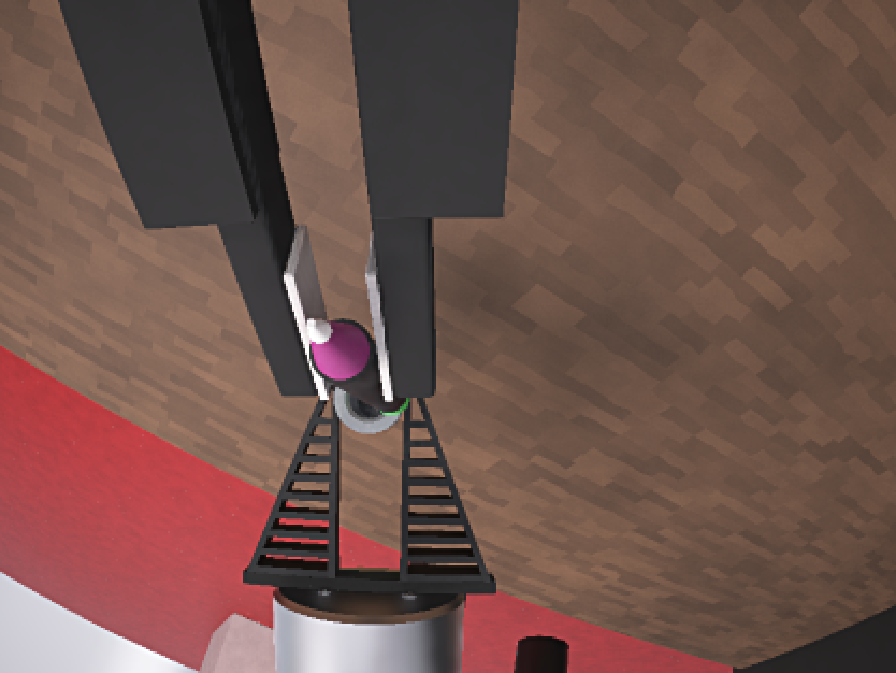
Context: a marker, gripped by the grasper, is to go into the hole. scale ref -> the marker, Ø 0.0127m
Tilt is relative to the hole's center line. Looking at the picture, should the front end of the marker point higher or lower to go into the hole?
higher

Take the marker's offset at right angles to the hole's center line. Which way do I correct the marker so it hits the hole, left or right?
left

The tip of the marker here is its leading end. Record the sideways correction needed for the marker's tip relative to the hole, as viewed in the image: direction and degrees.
Left, 3.0°

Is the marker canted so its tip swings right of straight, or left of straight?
Right
